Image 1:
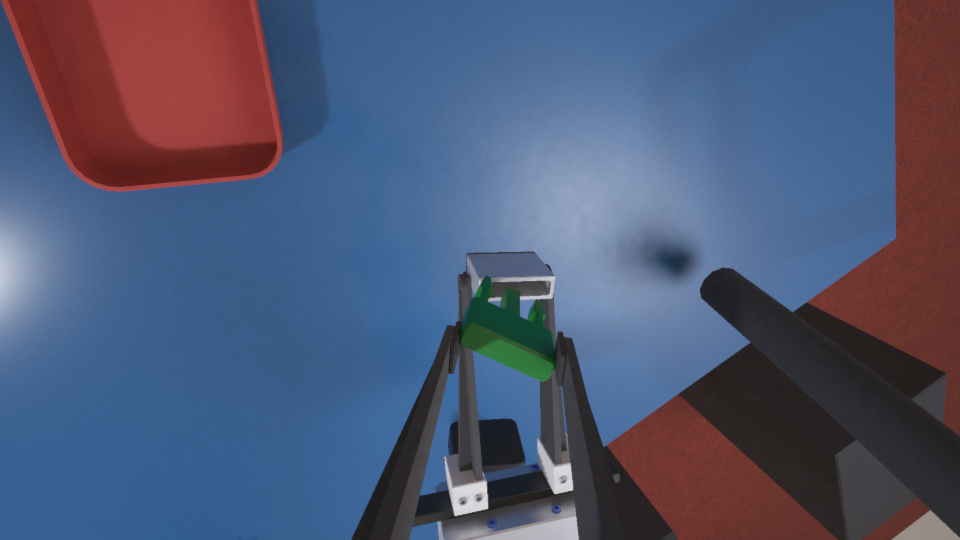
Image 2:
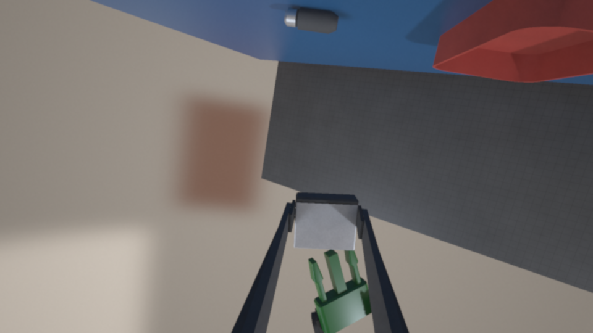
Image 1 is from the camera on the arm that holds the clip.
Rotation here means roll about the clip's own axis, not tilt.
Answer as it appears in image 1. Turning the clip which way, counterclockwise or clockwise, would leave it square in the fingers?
counterclockwise
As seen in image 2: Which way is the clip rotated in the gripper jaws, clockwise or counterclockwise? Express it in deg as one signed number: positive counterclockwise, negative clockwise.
21
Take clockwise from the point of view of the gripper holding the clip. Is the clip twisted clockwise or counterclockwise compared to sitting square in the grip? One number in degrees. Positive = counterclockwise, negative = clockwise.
-21
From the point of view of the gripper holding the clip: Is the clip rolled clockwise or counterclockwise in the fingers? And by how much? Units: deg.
21° clockwise
